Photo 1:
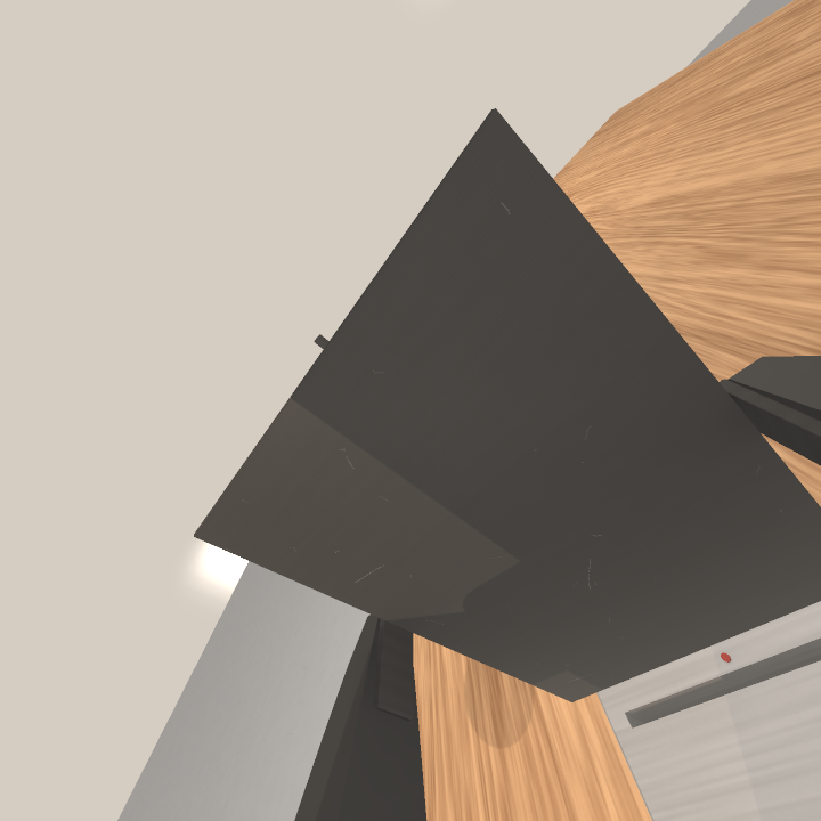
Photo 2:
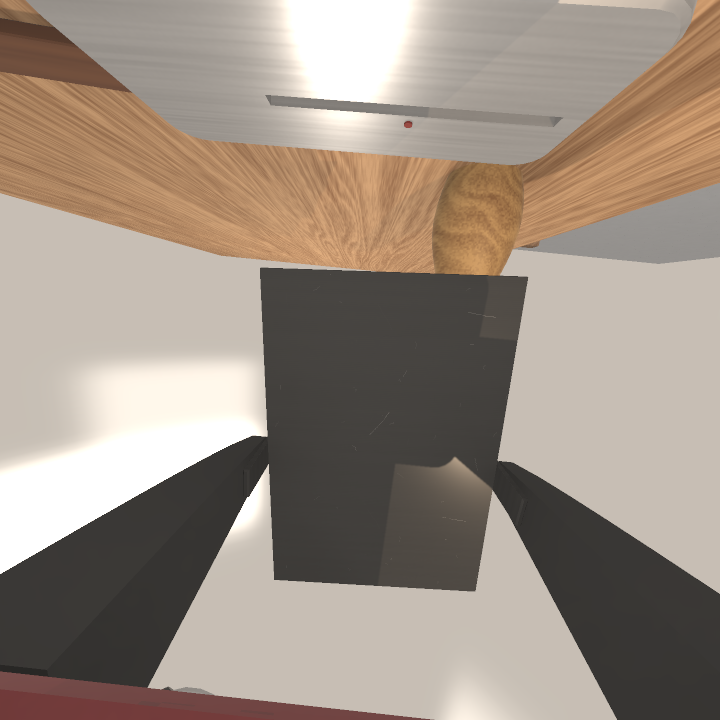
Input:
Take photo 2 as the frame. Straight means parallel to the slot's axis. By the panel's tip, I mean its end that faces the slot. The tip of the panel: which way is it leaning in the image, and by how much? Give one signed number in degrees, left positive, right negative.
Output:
4°
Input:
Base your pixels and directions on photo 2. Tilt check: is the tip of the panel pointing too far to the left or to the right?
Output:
left
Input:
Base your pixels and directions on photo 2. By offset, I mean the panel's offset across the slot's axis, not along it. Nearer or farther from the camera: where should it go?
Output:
farther
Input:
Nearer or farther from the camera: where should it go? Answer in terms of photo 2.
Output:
farther
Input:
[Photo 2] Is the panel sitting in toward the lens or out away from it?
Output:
in
